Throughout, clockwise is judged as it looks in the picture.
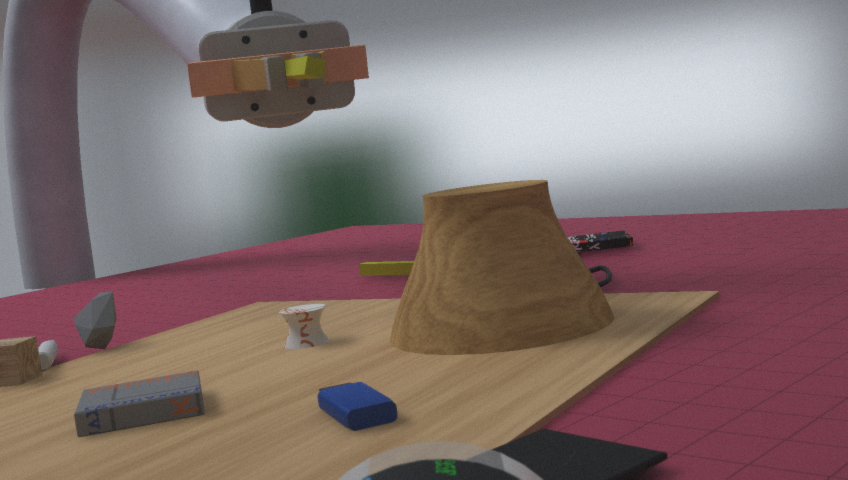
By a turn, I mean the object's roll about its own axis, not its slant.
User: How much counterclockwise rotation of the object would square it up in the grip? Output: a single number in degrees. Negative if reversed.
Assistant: 17
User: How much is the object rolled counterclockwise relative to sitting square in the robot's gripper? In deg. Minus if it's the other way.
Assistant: -17
